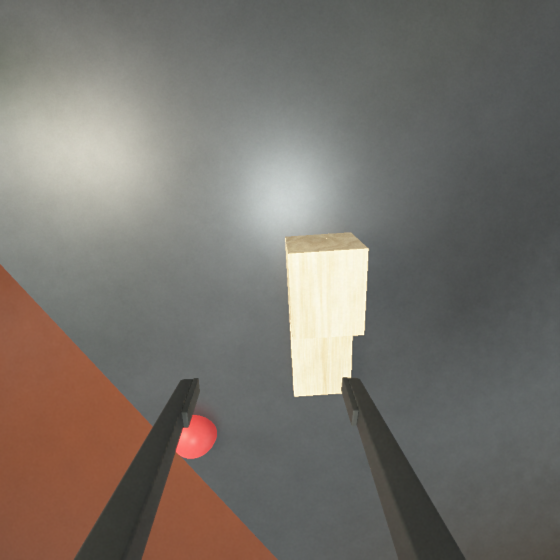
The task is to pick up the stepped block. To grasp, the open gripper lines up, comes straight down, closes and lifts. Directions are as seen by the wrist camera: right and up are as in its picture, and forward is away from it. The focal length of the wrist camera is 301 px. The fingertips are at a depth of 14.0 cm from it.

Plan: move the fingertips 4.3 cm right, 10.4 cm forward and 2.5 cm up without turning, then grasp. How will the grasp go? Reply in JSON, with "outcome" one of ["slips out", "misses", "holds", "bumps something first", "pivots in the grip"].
{"outcome": "holds"}

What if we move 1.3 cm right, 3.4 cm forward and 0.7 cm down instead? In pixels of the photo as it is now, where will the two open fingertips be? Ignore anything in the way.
[237, 375] and [351, 374]

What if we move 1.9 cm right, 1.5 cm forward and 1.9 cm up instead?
[243, 337] and [371, 336]
